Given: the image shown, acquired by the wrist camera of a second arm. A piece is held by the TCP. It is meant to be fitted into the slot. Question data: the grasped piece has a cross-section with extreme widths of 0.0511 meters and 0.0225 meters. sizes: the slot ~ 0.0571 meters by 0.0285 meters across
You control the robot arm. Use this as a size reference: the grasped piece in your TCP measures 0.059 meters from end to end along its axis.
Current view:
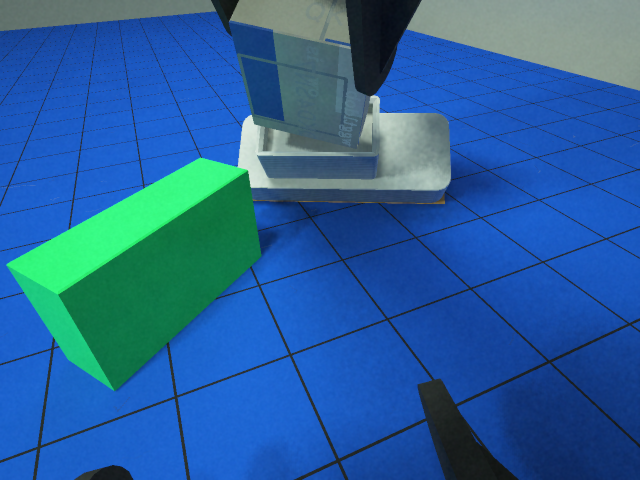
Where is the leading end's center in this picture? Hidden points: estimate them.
(311, 118)
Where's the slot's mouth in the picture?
(317, 125)
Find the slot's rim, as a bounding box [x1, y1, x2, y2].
[261, 101, 373, 150]
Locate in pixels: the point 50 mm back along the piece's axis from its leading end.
(309, 34)
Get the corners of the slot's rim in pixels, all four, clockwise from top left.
(266, 101), (373, 101), (372, 150), (261, 149)
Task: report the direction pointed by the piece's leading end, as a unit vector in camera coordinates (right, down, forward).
[0.00, 0.34, 0.94]
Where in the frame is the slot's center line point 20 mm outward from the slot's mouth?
(314, 102)
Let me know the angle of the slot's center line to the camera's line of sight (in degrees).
32 degrees
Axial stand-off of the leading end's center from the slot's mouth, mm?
13.6 mm
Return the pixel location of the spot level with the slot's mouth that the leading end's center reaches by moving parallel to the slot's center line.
(314, 132)
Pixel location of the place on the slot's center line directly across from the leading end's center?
(315, 110)
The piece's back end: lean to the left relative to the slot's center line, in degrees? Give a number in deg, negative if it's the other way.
-5
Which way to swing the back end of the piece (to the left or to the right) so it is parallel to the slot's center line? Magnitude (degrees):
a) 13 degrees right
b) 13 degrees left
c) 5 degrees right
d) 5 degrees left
d
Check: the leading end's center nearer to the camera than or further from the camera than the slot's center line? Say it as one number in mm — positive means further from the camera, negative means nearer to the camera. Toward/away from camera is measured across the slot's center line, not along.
-4.0
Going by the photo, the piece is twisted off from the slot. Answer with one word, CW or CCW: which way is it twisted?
CW
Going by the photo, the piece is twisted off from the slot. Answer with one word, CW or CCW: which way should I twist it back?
CCW
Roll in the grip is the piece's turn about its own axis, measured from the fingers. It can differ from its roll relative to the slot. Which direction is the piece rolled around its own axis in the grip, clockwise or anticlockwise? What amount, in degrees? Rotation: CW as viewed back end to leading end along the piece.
anticlockwise, 18 degrees
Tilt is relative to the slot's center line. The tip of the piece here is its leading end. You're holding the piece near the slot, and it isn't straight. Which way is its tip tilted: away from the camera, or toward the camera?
toward
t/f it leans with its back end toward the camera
false
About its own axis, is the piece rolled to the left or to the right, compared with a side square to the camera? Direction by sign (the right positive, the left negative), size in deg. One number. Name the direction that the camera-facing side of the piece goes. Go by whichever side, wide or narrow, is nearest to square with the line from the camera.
-17
